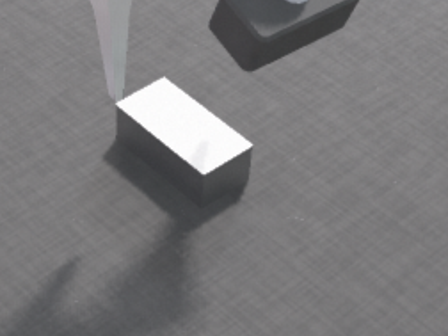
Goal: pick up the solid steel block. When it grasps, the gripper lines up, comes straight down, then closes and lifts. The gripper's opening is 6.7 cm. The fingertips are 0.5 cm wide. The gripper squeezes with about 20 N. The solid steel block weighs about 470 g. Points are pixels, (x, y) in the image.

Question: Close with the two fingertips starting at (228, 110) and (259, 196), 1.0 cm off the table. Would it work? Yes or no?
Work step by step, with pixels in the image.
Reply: Way in: clear.
The fingers overlap it by 1.5 cm from their tips.
They meet a corner or a slope.
That's too steep for friction to hold.
Answer: No
